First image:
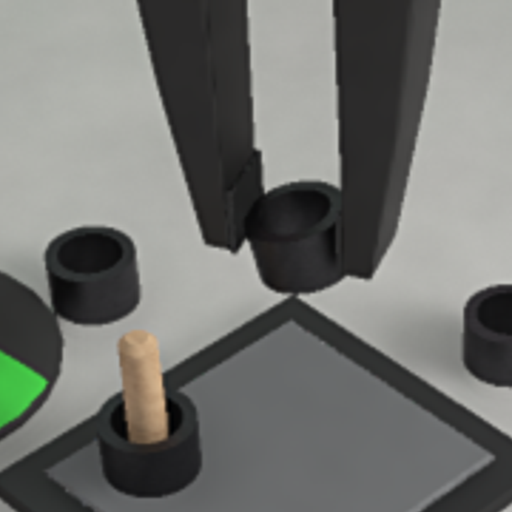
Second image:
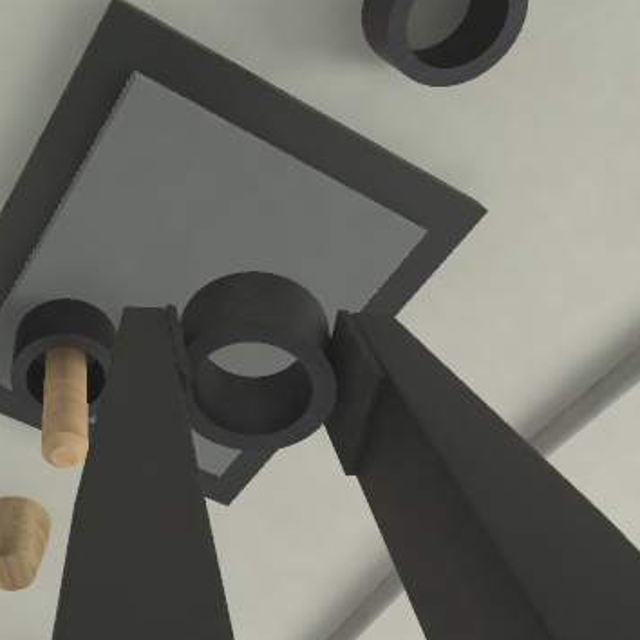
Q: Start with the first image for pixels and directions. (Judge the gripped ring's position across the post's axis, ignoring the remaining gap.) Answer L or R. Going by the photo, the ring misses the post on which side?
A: R

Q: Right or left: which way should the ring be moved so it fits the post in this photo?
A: left

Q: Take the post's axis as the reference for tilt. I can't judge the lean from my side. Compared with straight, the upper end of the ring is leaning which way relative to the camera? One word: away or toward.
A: away

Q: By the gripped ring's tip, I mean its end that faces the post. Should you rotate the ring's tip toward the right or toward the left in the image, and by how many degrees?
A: Toward the left, 11°

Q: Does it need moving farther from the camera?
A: No.

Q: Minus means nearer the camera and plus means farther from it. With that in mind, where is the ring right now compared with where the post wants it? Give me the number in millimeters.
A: +16 mm
